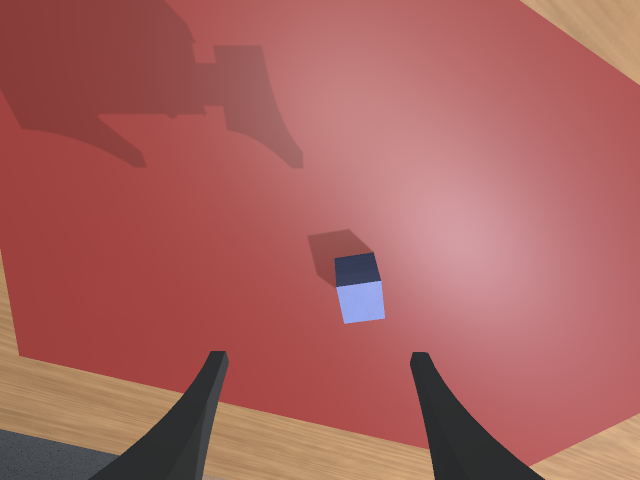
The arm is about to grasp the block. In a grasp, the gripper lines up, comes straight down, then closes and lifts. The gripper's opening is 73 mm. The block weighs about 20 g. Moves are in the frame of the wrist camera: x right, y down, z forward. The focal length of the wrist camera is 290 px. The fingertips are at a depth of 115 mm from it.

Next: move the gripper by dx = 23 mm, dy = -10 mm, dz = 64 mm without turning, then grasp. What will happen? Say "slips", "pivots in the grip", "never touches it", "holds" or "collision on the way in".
holds

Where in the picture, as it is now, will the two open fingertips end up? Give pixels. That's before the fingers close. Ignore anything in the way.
(298, 297) and (416, 298)
